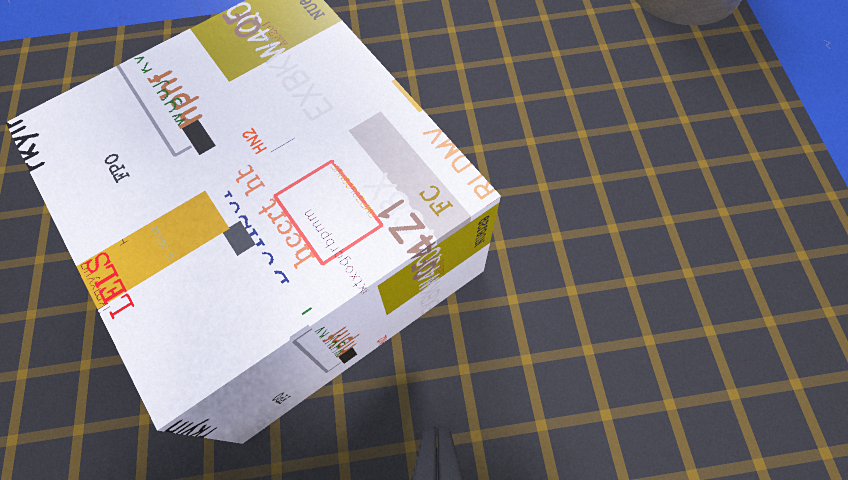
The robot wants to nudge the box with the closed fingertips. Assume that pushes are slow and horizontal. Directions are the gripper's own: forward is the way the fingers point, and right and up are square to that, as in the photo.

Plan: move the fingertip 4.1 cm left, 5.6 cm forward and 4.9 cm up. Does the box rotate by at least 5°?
Yes.

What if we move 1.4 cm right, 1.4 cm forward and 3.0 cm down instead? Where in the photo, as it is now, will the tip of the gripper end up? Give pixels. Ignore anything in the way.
[481, 472]
